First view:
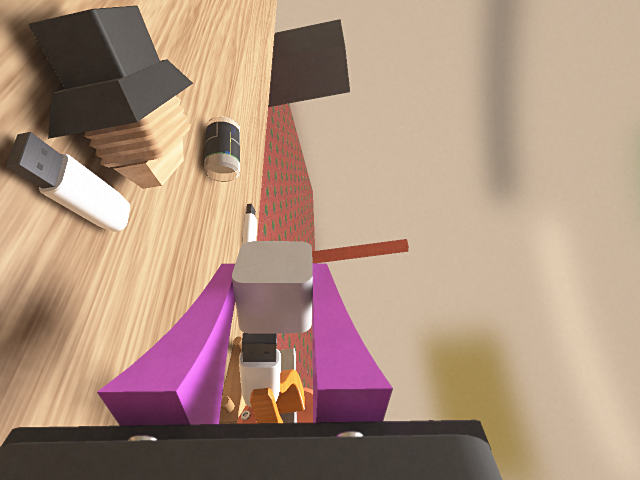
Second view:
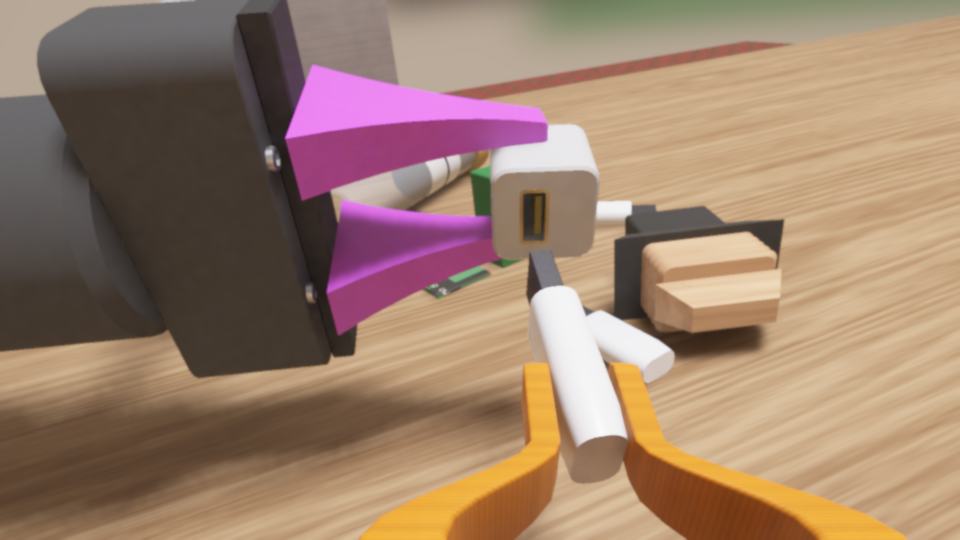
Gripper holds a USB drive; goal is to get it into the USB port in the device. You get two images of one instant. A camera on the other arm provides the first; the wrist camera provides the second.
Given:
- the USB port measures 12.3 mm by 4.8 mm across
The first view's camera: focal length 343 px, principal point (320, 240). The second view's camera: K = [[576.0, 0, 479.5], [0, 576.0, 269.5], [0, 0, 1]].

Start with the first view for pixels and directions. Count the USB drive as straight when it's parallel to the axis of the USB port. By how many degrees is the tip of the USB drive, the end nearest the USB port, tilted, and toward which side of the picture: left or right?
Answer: 3° to the right

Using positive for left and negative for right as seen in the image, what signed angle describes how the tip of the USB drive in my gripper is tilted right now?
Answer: -3°

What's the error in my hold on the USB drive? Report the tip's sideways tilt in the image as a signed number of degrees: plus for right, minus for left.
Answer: 3°

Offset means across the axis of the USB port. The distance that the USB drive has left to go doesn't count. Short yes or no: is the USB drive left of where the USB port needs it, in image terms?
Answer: Yes

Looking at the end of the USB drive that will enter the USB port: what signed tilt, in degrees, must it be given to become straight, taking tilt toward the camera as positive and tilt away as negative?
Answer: -8°
